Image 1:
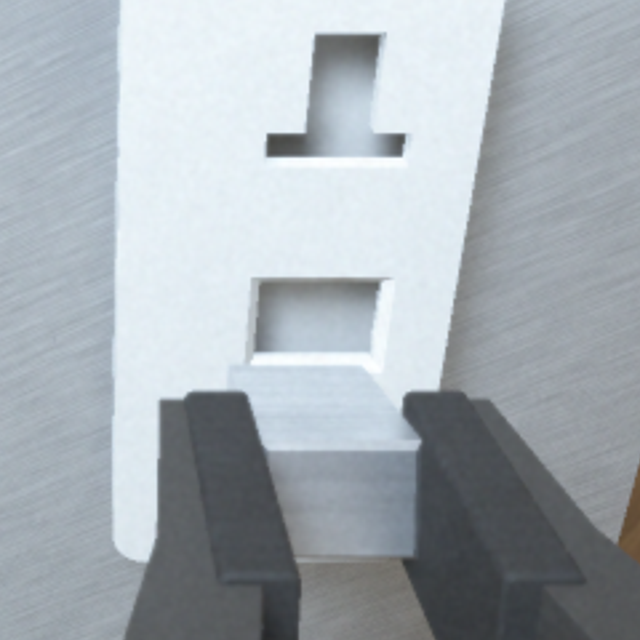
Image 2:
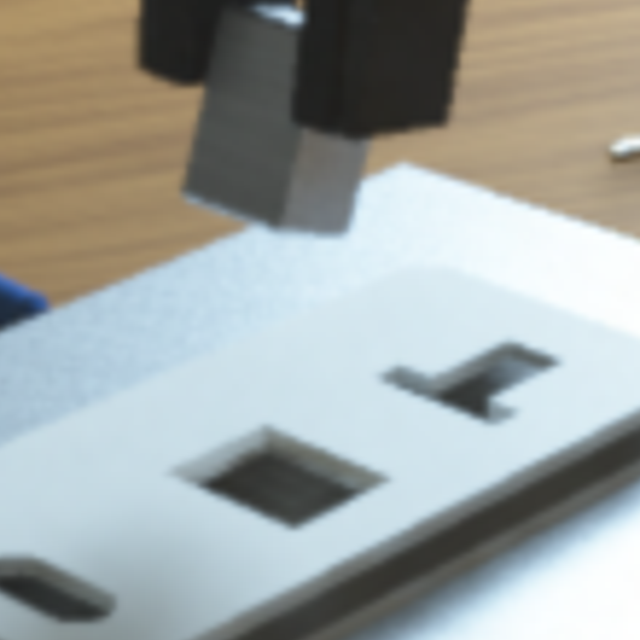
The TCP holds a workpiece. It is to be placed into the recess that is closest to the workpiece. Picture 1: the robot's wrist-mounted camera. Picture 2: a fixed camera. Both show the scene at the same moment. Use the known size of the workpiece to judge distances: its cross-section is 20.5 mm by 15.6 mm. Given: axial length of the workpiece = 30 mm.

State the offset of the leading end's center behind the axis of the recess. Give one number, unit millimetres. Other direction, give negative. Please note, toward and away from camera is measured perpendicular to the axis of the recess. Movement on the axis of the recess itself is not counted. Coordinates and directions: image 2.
15.2
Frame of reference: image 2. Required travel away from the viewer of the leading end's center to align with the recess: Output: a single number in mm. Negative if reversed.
-15.2
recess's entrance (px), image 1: (318, 326)
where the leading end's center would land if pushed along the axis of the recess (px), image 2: (267, 429)
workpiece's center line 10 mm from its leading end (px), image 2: (278, 154)
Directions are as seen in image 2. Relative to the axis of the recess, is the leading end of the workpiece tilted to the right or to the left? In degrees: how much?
left, 14 degrees
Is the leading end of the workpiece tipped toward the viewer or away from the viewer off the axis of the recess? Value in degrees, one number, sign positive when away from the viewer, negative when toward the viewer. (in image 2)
-14
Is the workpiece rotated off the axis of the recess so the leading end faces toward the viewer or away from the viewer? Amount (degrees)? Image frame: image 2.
toward, 14 degrees
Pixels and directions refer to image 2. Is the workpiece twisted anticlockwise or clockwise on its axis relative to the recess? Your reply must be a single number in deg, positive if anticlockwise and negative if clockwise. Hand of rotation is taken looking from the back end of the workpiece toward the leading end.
0
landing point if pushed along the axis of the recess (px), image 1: (258, 282)
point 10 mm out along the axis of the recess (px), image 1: (329, 360)
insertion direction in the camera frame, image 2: [0.03, 0.95, 0.31]
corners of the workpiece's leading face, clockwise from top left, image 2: (188, 201), (249, 205), (339, 238), (278, 235)
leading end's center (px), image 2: (263, 219)
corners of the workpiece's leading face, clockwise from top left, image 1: (232, 368), (353, 368), (352, 454), (231, 454)
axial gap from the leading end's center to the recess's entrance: 34.2 mm
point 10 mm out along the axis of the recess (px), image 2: (278, 413)
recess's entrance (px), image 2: (279, 475)
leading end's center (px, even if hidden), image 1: (292, 411)
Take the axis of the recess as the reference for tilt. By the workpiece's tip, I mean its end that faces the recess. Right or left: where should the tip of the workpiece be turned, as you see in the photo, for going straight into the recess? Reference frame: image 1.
right
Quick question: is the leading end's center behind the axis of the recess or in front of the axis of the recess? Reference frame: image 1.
in front
